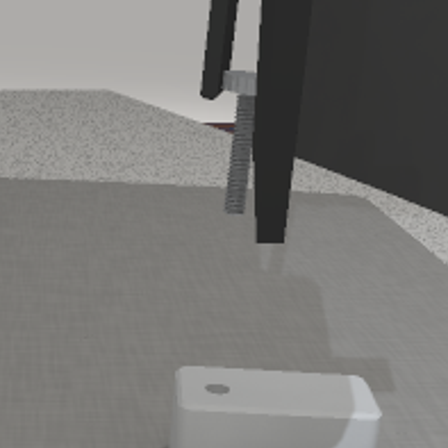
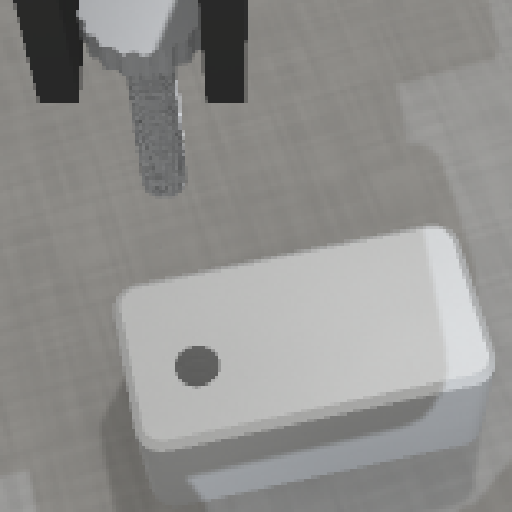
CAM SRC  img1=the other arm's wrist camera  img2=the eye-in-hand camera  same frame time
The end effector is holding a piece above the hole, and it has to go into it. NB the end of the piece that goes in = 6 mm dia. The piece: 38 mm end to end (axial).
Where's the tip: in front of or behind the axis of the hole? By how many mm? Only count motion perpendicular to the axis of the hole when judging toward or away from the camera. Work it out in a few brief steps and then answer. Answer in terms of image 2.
Image 2: tip at [164, 180], hole at [197, 365]
Image 1: tip at [233, 213], hole at [217, 388]
Let g be the gap along the axis, d the offset away from image 2's camera, and s the offset to the right in image 2
s ≈ -0.1 mm
In image 2 it looks 24.4 mm out along the axis: 0.43 g + 0.9 d = 24.4
In image 1 it looks 47.5 mm out along the axis: 0.92 g + 0.4 d + 0.03 s = 47.5
Solving: g = 50.3 mm, d = 3.1 mm
Final answer: Behind, 3.1 mm
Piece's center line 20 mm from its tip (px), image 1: [242, 141]
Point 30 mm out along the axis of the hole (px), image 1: [227, 288]
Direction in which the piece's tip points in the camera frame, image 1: [-0.11, 0.92, 0.38]
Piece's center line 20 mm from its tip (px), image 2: [153, 93]
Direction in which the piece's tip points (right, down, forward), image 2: [0.00, 0.48, 0.88]
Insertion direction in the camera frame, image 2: [0.03, 0.50, 0.86]
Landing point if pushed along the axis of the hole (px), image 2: [194, 350]
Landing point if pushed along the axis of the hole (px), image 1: [216, 385]
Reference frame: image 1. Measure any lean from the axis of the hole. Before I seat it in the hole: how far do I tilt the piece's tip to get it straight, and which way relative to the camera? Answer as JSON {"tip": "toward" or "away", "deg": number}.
{"tip": "toward", "deg": 2}
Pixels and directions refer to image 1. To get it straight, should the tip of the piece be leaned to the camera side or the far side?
Lean it 2° to the camera side.
